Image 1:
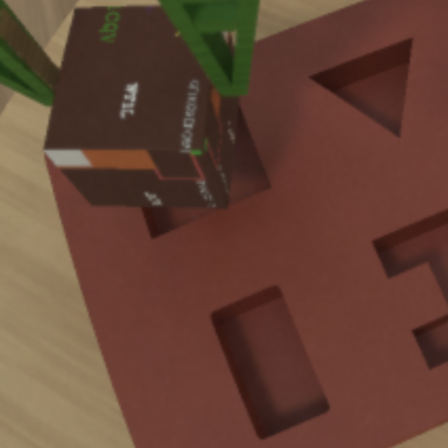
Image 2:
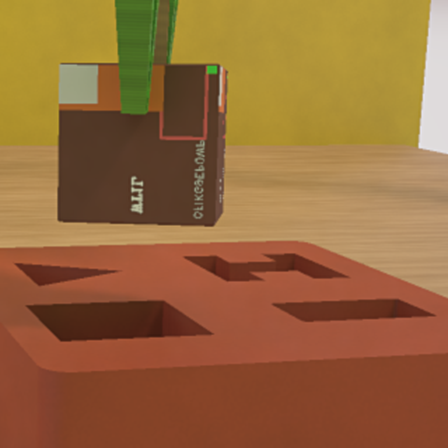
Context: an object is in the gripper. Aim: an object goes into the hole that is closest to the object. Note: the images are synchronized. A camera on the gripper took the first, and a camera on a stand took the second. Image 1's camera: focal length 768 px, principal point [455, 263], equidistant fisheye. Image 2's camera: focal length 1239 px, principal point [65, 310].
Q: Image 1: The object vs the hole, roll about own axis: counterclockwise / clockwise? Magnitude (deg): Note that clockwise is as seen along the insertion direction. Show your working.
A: Across its bottom, its midline runs from [102, 141] to [235, 142]
Matched to the hole, that would run from [103, 167] to [231, 116]
So it's rolled about 25° clockwise
Answer: clockwise, 25°

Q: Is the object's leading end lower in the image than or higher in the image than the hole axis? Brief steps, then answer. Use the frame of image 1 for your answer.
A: Bottom at [167, 141], hole at [190, 157]
Gap along the axis ≈ 20.6 mm
Pushed straight in, it lands at [192, 176]
Its miss has a component of 19.4 px down in the image
Scale that way ≈ 3.98 px/mm
Offset = 19.4 / 3.98 = 4.9 mm
Answer: lower

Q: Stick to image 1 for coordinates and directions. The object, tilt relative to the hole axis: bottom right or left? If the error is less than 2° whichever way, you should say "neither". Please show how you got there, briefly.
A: Bottom at [167, 141]
20 mm back along its center line: [145, 97]
If it were straight, that would be at [138, 99]
The difference has a component of 6.9 px right
At about 4.92 px/mm, that's 6.9 / 4.92 = 1.4 mm
Its top leans asin(1.4 / 20) = 4° that way, so its bottom points left
Answer: left
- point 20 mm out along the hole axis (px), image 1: [167, 121]
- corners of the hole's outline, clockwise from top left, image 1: [117, 130], [230, 80], [271, 187], [151, 239]
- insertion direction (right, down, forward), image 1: [-0.06, 0.25, 0.97]
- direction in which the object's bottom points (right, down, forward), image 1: [-0.13, 0.27, 0.95]
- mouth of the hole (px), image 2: [115, 319]
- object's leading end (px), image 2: [144, 218]
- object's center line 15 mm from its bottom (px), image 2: [146, 141]
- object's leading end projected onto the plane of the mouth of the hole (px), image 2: [140, 319]
